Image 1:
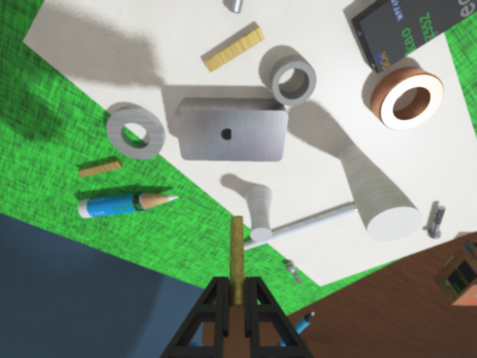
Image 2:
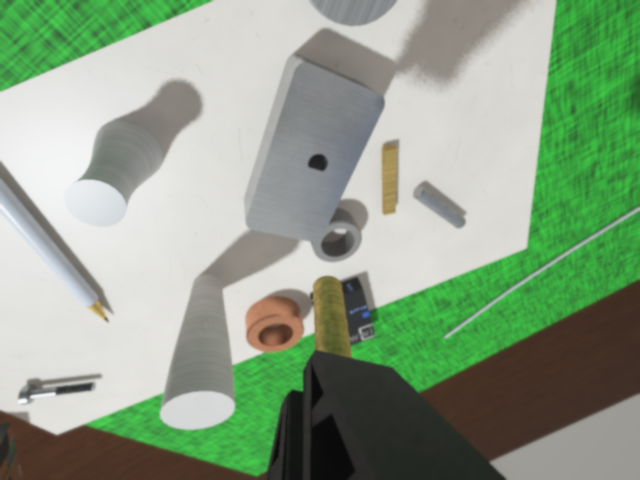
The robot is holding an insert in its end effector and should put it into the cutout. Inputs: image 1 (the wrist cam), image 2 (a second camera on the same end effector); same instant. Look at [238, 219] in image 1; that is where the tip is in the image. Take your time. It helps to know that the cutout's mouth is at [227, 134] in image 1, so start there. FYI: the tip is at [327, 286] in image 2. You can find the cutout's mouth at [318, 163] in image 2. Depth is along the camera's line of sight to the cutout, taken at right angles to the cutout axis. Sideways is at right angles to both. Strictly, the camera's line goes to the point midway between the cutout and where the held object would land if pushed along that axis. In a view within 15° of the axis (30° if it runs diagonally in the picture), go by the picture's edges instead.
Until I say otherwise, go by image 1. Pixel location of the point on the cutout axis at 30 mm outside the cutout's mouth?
[224, 158]
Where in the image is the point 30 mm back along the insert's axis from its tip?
[238, 282]
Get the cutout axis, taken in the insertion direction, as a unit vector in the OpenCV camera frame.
[0.03, -0.62, 0.79]
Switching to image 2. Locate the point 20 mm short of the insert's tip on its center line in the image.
[332, 347]
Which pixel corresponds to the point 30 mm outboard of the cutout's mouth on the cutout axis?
[335, 196]
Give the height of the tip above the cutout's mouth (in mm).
69 mm
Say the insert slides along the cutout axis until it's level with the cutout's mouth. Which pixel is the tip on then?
[289, 176]
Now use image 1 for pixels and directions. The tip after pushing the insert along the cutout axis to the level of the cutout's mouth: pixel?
[240, 147]
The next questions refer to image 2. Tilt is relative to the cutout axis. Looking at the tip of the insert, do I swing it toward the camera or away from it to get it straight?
Toward
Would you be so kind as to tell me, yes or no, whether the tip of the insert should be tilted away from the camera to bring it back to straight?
No
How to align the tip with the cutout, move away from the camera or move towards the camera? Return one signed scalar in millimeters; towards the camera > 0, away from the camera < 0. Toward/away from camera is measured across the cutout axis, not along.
0
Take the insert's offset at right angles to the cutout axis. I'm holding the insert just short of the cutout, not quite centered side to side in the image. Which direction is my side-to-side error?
Leftward.
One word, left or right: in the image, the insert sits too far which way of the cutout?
left
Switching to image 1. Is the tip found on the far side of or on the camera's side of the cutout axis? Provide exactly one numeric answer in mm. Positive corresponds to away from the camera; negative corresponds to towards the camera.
9
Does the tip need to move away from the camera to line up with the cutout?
no
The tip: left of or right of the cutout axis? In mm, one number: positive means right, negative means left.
10
